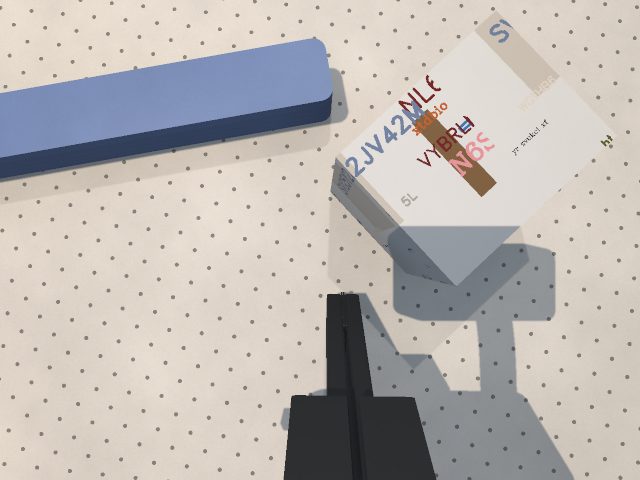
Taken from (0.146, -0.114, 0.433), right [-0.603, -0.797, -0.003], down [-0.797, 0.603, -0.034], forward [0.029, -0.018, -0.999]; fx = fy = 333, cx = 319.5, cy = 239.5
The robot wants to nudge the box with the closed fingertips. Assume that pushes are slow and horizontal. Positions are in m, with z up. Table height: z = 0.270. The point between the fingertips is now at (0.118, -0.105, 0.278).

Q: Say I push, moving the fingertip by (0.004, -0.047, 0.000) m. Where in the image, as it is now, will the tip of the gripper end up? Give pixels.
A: (416, 241)

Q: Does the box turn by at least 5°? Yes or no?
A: Yes
